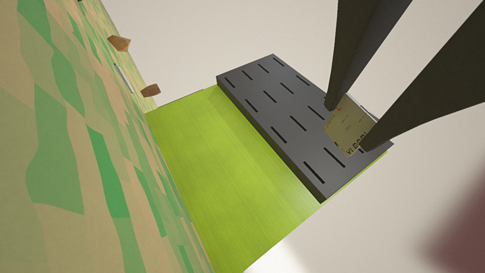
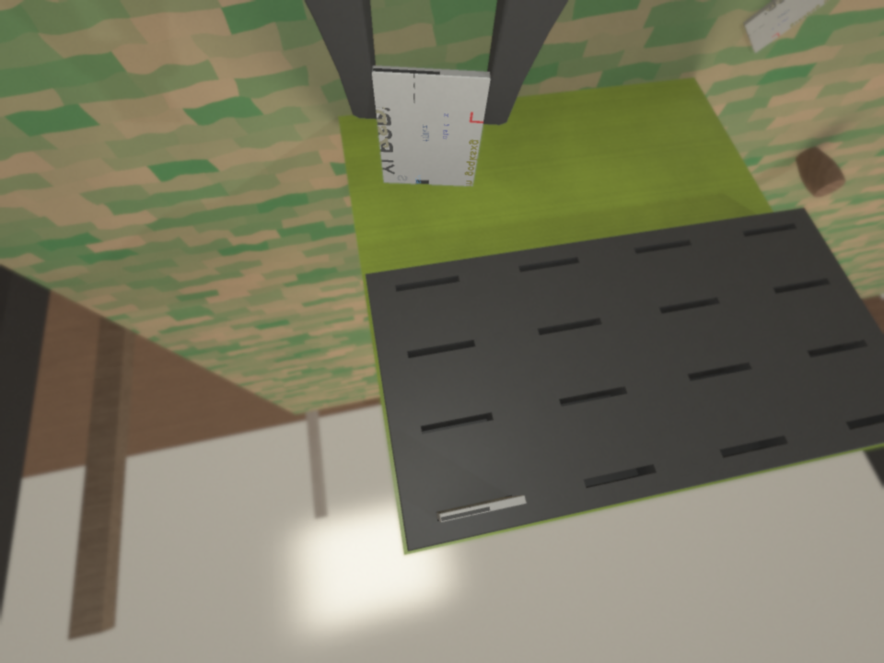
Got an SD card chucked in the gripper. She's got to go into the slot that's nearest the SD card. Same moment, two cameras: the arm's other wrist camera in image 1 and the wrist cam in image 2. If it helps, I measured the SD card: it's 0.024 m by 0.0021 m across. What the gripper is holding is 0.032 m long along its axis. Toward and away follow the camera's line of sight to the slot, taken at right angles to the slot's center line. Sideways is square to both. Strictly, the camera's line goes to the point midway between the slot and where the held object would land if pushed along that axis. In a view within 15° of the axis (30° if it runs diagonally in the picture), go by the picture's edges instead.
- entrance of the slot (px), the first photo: [313, 172]
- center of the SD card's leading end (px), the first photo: [335, 142]
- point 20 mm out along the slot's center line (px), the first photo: [321, 162]
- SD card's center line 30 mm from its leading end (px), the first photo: [360, 110]
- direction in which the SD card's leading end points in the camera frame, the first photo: [0.00, 0.57, 0.82]
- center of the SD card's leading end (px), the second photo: [428, 181]
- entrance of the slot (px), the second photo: [427, 283]
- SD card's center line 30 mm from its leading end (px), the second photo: [431, 80]
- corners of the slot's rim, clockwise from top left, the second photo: [395, 285], [458, 275], [459, 281], [396, 291]
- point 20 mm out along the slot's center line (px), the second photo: [428, 255]
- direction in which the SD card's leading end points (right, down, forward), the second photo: [-0.05, 0.37, 0.93]
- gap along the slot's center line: 52 mm
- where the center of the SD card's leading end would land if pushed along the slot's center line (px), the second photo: [426, 276]
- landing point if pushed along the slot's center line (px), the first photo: [310, 173]
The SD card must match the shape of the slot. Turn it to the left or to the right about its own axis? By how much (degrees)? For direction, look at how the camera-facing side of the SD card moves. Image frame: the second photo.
right, 12°
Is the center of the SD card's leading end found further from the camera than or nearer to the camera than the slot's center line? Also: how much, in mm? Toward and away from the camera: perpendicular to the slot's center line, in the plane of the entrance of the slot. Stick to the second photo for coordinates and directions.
further, 3 mm
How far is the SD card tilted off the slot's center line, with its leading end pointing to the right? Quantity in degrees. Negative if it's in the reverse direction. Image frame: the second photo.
0
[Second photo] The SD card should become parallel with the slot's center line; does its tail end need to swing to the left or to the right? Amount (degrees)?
0°
